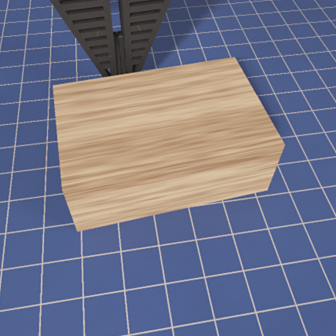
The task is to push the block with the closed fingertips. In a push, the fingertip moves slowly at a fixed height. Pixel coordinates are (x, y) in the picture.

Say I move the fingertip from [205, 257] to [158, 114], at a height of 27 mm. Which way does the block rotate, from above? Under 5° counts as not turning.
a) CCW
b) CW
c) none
c

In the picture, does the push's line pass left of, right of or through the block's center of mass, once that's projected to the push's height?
Through it

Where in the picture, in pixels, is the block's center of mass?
[161, 138]

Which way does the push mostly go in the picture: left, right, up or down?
up
